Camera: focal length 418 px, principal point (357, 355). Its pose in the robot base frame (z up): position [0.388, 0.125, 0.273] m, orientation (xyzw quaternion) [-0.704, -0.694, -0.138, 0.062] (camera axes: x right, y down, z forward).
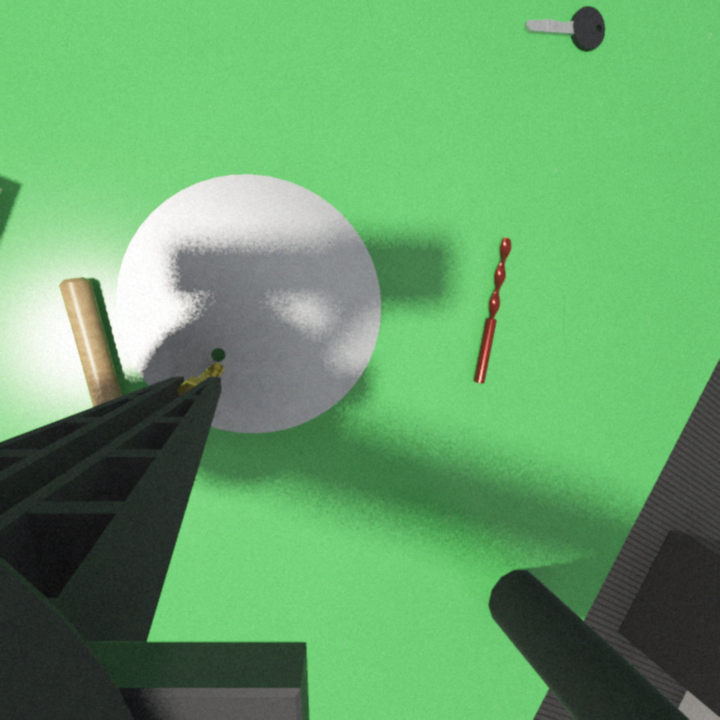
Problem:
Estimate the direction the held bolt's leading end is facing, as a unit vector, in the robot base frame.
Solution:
[-0.16, 0.28, -0.95]

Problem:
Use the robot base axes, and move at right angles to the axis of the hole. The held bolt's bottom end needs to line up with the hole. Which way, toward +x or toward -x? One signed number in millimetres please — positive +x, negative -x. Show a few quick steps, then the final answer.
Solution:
Move to the right ≈ 0.1 mm, along [0.00, 1.00, 0.00]
Move toward the bottom of the picture ≈ -5.2 mm, along [1.00, 0.00, 0.00]
x: 0.1 × 0.0 + -5.2 × 1.0 = -5.2 mm
Final answer: -5.2

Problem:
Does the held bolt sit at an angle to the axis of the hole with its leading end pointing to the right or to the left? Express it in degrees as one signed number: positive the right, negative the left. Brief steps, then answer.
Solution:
Leading end at (217, 368)
10 mm back along its center line: (210, 375)
If it were straight, that would be at (216, 371)
The difference has a component of 6.9 px to the left
At about 2.49 px/mm, that's 6.9 / 2.49 = 2.8 mm
Its rear end leans asin(2.8 / 10) = 16° that way, so its leading end points to the right
Final answer: 16

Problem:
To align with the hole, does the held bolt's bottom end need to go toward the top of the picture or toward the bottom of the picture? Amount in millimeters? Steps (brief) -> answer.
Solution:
Leading end at (217, 368), hole at (218, 354)
Gap along the axis ≈ 10.3 mm
Pushed straight in, it lands at (218, 365)
Its miss has a component of 10.9 px toward the bottom of the picture
Scale that way ≈ 2.11 px/mm
Offset = 10.9 / 2.11 = 5.2 mm
Final answer: 5.2 mm up

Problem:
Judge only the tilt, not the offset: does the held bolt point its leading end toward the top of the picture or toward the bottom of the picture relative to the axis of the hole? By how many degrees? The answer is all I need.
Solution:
9° up

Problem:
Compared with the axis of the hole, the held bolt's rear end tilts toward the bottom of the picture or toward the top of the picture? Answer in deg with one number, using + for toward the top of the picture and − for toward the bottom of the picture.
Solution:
-9

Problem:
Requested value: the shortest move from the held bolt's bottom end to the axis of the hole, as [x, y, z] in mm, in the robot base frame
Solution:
[-5.2, 0.1, 0.0]

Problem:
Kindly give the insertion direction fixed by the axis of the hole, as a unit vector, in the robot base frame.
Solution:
[0.00, 0.00, -1.00]

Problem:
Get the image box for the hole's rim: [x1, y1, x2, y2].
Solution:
[211, 348, 225, 361]

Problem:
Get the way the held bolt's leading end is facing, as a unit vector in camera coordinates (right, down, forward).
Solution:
[0.00, -0.26, 0.96]
